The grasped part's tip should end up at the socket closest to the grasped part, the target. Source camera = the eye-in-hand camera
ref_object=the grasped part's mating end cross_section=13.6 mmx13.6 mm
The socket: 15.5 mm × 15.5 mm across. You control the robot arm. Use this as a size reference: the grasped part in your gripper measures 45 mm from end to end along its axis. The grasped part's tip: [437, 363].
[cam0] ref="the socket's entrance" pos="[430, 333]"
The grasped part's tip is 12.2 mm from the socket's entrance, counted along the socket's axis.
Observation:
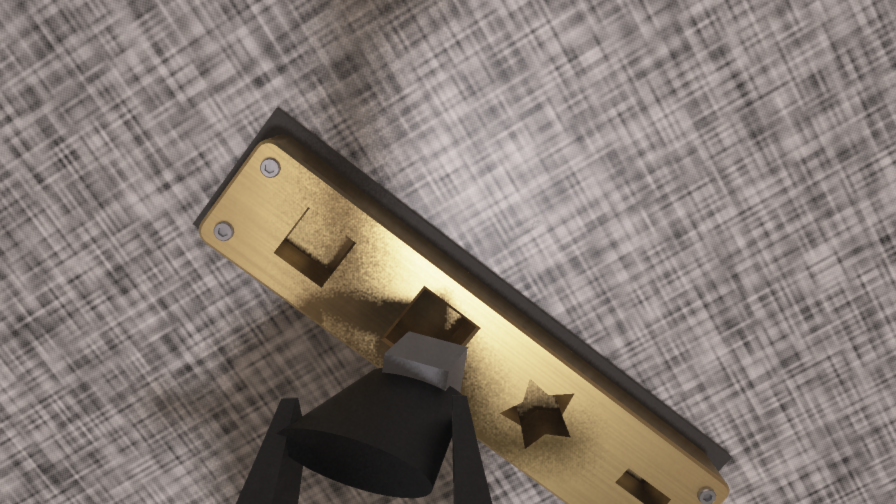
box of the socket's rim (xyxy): [384, 289, 476, 376]
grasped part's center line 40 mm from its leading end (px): [363, 448]
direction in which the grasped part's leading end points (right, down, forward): [0.31, -0.20, 0.93]
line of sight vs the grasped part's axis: 28°
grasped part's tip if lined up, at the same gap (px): [430, 353]
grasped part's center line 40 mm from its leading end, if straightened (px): [436, 457]
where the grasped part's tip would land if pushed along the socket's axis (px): [437, 343]

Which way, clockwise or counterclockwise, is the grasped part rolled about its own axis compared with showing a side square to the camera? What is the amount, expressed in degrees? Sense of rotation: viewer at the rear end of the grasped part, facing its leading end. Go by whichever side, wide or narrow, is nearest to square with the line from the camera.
counterclockwise, 29°

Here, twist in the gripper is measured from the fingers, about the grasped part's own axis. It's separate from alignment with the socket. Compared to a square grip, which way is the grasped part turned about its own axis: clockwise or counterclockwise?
clockwise

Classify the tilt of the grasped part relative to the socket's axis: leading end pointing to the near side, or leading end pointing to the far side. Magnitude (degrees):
far side, 1°

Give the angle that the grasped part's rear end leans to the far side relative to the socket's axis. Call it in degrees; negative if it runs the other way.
-1

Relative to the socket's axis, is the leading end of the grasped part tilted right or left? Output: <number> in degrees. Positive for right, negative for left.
18

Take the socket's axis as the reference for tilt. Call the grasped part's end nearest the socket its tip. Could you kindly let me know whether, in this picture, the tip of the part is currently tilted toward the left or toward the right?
The tip is tilted toward the right.

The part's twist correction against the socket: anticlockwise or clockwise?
The twist correction is clockwise.

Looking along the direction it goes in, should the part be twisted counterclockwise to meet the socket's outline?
No.

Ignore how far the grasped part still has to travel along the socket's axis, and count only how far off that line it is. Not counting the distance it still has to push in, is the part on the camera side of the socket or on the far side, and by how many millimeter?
On the far side, 2.5 mm.
